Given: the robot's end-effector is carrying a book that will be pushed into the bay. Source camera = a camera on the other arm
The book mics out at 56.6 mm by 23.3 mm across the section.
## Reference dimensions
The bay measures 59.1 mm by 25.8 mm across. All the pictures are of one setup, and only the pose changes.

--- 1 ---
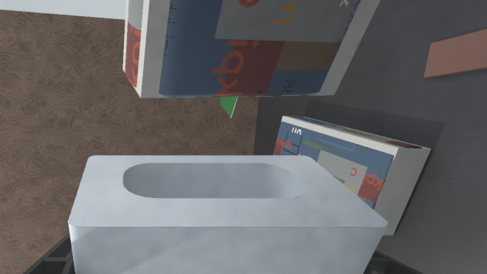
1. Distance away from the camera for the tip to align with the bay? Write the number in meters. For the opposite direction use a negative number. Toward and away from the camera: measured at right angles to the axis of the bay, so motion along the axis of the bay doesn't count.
0.001
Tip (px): (224, 81)

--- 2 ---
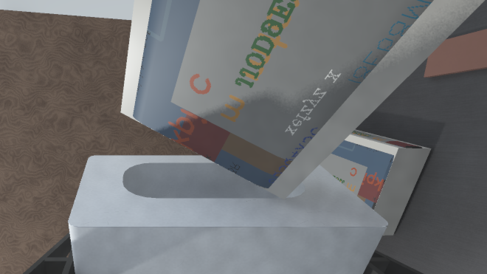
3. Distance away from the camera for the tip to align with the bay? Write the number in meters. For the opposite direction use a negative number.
-0.003
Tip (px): (210, 132)

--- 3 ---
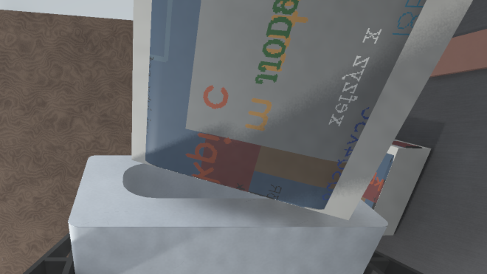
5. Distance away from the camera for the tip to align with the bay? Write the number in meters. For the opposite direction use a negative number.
0.012
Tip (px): (234, 167)

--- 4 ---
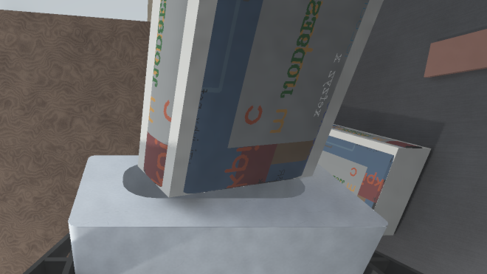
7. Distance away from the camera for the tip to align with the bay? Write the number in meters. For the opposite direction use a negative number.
-0.002
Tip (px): (225, 171)

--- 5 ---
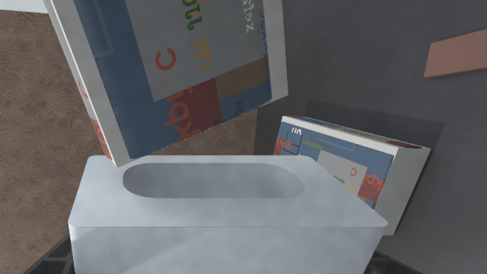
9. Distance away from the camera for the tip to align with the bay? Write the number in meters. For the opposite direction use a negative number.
-0.003
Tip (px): (188, 123)
